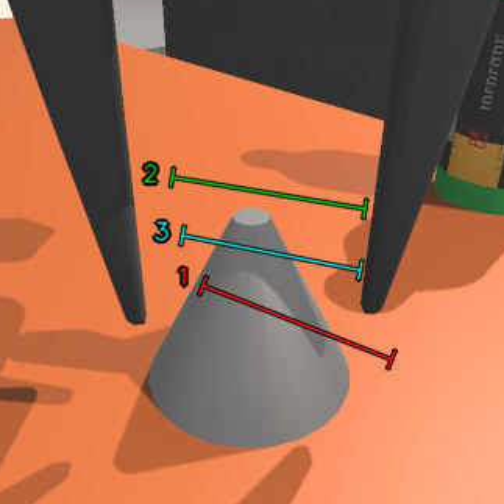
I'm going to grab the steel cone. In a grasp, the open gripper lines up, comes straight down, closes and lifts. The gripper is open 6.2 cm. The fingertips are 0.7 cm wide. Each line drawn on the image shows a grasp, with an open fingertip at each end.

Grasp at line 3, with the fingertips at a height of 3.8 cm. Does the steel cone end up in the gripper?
No.
